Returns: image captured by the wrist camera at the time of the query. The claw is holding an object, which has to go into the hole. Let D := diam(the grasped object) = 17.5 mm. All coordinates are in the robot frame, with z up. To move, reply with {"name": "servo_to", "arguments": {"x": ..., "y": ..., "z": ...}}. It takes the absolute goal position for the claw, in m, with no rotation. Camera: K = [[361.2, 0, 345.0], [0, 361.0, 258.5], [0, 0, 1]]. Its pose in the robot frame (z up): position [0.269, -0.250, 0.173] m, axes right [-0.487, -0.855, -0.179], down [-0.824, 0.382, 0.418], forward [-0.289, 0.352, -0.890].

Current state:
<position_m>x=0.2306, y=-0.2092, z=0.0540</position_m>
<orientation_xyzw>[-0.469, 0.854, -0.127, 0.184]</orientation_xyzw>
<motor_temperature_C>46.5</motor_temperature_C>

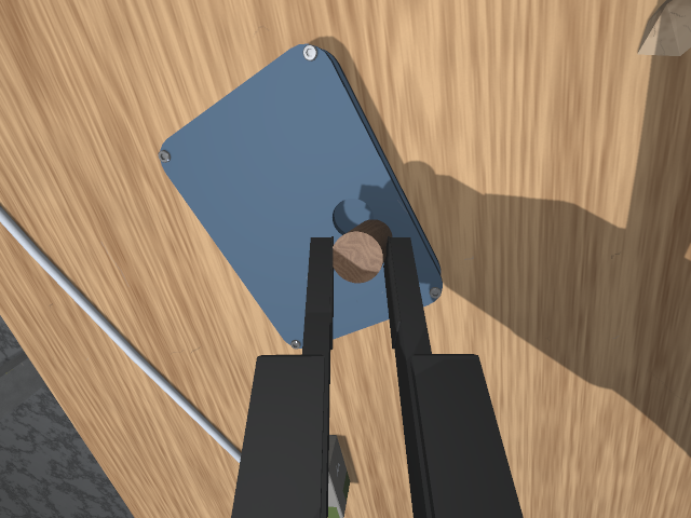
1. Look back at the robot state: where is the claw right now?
x=0.2306, y=-0.2092, z=0.0540
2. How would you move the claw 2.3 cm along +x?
{"name": "servo_to", "arguments": {"x": 0.2536, "y": -0.2092, "z": 0.0540}}
